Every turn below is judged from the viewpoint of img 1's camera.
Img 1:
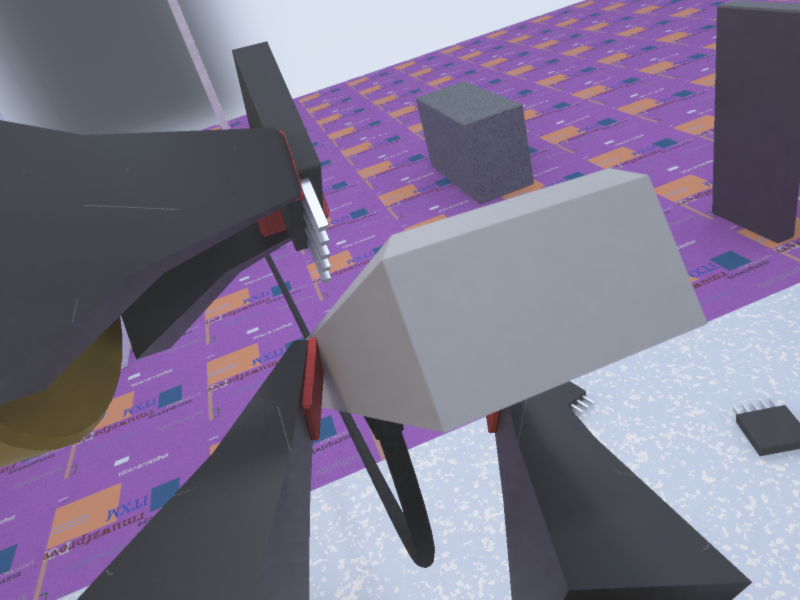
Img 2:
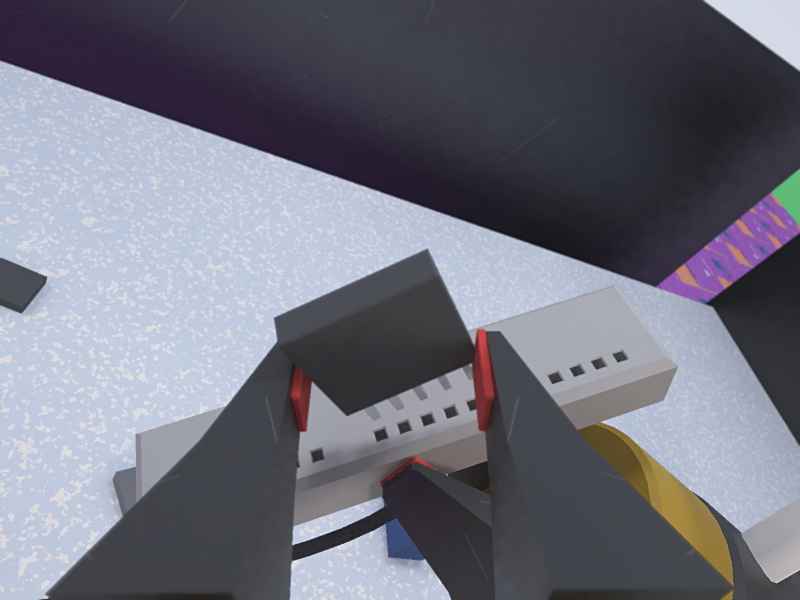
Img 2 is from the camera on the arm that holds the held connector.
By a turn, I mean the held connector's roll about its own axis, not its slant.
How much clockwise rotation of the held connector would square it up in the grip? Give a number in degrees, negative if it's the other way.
-14.8
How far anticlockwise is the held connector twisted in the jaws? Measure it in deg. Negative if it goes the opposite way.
-14.8
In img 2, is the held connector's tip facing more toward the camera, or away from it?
away
